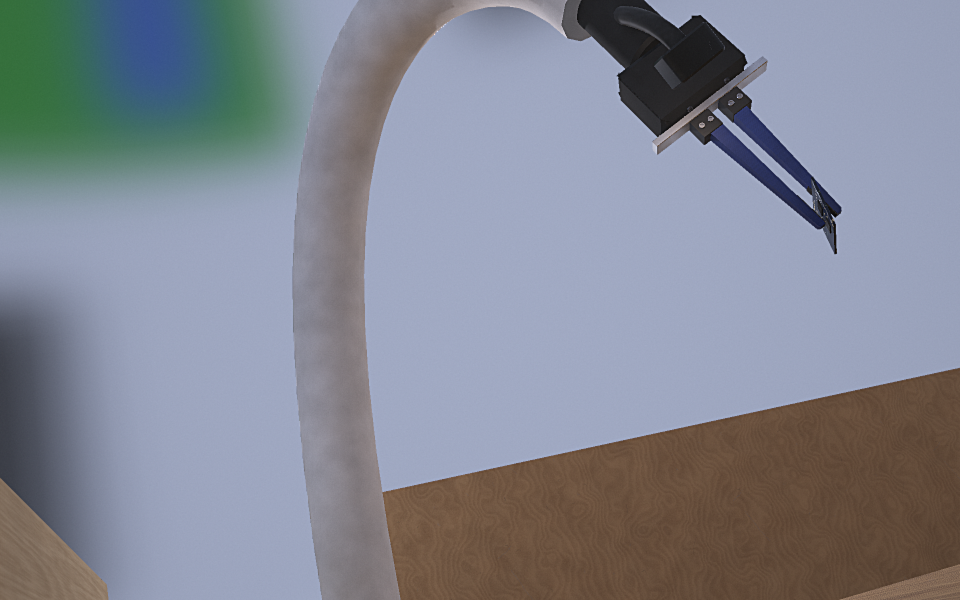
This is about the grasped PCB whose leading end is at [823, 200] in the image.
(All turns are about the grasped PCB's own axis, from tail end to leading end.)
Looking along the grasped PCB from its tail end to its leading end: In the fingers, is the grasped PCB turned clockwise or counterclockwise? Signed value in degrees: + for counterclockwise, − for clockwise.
22
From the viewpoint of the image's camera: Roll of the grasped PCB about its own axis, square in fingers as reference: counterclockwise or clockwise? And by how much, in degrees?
clockwise, 22 deg
